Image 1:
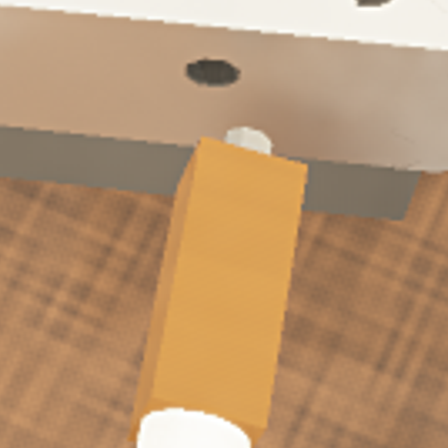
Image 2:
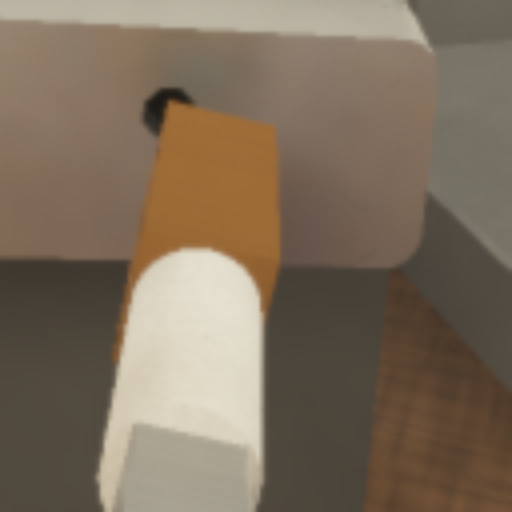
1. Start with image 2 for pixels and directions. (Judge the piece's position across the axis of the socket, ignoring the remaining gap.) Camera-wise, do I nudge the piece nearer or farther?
nearer

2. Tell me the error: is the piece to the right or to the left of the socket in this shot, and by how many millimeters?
To the right, 4.8 millimeters

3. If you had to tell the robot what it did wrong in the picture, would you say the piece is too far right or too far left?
I'd say it's too far right.

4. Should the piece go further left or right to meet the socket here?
left

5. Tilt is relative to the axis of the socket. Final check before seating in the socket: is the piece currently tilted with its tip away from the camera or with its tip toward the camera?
It is tilted with its tip 5° away from the camera.

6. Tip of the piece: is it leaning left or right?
Right.

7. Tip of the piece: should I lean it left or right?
Left.

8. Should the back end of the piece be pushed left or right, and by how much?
Right, 5°
